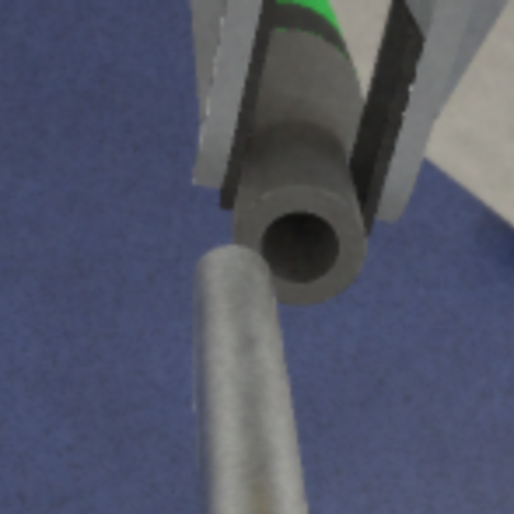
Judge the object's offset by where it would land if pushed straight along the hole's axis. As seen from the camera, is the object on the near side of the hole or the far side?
near

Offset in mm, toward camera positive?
1.8 mm

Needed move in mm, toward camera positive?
-1.8 mm

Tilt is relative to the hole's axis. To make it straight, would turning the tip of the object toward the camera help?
No

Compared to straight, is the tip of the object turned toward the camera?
Yes

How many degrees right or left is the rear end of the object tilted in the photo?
3° right.

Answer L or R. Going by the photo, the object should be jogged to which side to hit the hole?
R
